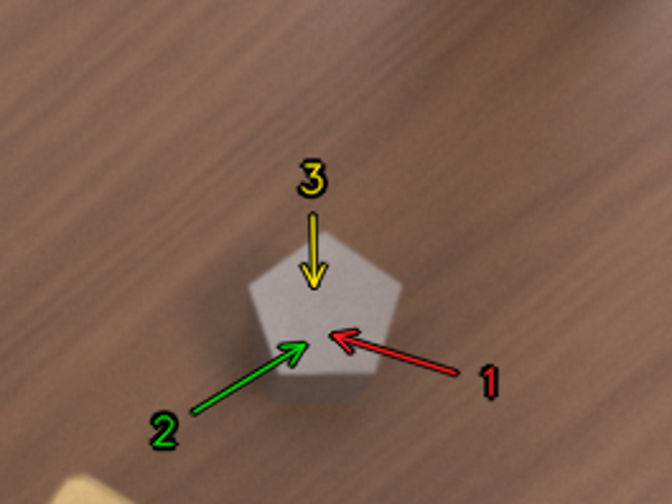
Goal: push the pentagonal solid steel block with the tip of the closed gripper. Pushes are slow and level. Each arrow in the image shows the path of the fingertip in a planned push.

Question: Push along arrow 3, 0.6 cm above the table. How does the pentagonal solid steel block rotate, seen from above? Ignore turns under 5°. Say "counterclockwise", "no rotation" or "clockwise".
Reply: no rotation
